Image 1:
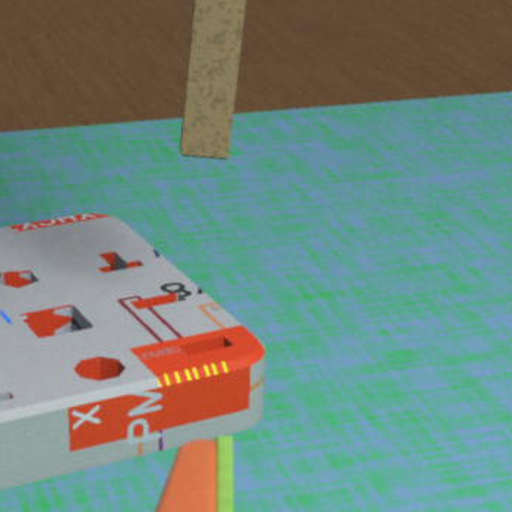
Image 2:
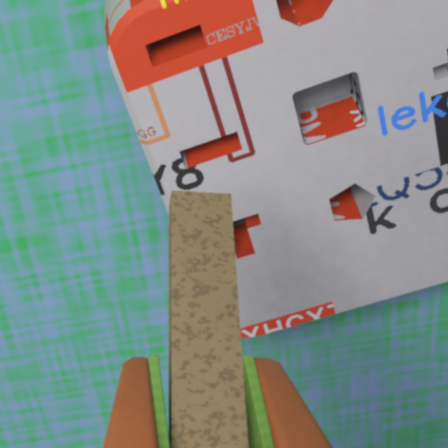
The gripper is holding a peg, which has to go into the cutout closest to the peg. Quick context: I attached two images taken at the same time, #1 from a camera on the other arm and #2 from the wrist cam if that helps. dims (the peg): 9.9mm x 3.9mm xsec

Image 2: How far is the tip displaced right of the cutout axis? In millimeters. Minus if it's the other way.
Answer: -2
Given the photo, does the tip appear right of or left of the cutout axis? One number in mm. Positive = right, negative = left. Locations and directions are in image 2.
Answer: -2
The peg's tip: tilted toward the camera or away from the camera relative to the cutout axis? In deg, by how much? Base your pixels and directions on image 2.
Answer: Toward, 1 degree
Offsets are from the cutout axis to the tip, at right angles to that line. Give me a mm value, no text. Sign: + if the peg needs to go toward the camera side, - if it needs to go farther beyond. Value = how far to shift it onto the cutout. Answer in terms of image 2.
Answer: 7
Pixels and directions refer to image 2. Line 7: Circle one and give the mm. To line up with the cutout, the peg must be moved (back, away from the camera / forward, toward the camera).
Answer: Forward, toward the camera, 7 mm
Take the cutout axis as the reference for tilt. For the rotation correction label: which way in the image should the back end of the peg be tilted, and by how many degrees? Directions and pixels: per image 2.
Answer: Right, 6°
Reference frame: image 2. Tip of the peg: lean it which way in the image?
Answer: Left
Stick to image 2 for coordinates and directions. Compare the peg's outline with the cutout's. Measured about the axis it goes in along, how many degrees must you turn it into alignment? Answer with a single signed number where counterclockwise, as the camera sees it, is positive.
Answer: +23 degrees
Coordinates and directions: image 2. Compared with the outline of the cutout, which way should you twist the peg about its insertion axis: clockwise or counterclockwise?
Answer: Twist it counterclockwise.
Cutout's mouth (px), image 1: (206,345)
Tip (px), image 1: (203,155)
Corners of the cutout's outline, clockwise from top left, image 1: (178,345), (223,336), (234,345), (188,355)
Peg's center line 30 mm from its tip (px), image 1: (218,8)
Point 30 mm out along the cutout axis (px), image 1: (207,216)
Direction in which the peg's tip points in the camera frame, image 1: [-0.12, 0.88, 0.47]
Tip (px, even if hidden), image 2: (199,199)
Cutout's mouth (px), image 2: (176,46)
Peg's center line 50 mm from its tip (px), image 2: (207,430)
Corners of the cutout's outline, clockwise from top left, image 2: (144,45), (200,24), (207,47), (152,67)
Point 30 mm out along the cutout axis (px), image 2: (194,128)
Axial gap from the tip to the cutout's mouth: 40 mm
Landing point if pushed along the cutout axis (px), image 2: (174,80)
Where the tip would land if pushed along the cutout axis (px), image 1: (202,330)
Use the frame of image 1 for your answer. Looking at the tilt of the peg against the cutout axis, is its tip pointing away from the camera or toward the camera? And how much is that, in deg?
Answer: Toward, 3 degrees
